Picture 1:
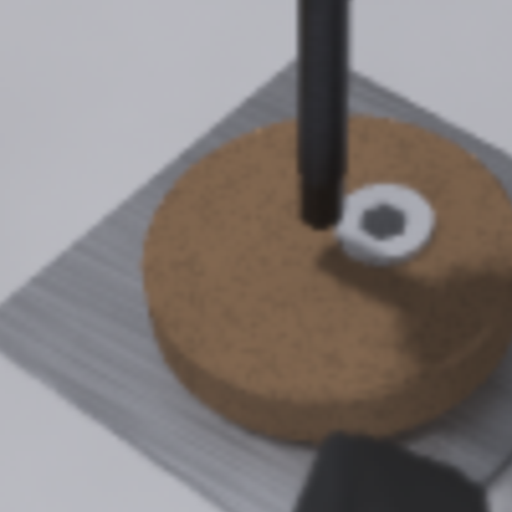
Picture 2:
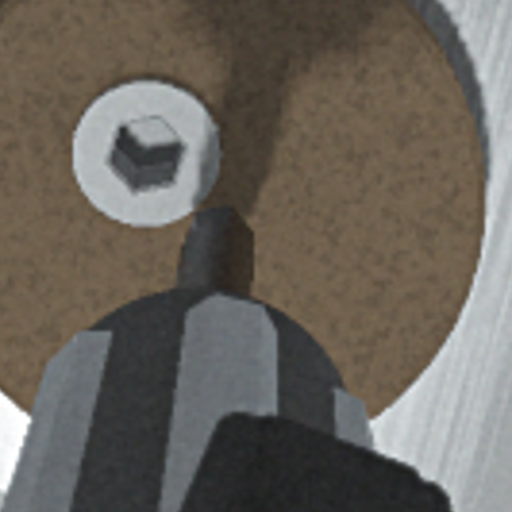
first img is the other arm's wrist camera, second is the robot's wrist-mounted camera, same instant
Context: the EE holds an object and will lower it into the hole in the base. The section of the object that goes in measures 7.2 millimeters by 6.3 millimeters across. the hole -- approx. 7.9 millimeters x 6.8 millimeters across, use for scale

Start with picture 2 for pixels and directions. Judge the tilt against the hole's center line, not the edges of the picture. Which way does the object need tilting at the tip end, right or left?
Left

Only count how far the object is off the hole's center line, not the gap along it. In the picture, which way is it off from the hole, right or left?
right

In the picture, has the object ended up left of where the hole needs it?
No

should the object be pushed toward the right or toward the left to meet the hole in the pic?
toward the left

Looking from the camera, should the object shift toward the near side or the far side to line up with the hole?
Near side

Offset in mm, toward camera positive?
-6.5 mm

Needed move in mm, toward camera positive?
6.5 mm

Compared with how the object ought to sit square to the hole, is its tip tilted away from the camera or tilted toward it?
Away from the camera

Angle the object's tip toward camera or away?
toward
